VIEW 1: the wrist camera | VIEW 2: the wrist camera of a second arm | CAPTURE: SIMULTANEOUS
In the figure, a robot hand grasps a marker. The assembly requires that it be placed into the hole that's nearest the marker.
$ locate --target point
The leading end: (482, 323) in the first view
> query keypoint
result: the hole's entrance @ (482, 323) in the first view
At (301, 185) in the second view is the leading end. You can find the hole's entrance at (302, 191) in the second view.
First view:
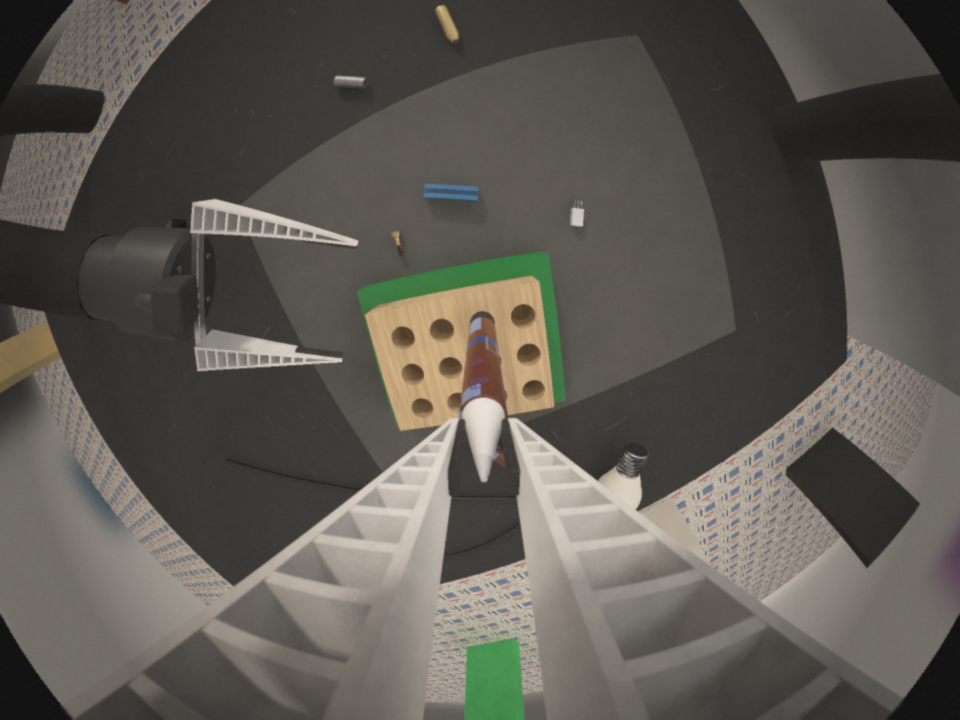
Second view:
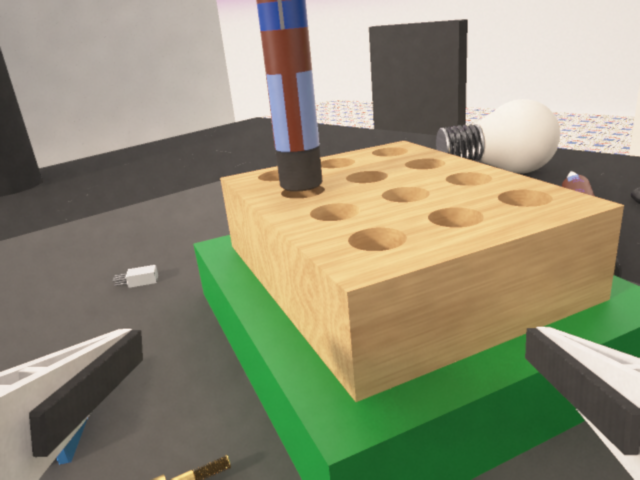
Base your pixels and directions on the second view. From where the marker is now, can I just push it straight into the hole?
Yes. It's lined up and straight, so slide it straight in.
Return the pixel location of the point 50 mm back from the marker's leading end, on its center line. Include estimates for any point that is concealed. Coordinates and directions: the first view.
(482, 350)
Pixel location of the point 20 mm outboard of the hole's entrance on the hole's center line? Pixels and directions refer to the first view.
(482, 332)
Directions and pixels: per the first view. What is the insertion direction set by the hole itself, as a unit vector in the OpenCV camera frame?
[0.01, -0.36, 0.93]
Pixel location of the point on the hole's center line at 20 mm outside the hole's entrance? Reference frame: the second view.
(296, 136)
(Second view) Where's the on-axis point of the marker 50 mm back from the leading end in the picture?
(285, 36)
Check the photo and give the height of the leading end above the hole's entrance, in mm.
2 mm
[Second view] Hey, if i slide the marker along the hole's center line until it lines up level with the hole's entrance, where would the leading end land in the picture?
(302, 191)
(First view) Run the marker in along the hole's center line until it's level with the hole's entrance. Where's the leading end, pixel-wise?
(482, 323)
